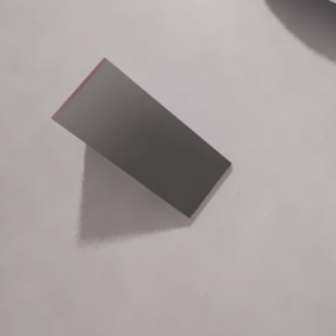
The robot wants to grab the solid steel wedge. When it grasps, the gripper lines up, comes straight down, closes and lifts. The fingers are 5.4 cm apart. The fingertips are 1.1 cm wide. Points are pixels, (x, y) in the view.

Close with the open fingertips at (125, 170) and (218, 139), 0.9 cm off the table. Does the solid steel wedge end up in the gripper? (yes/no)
no
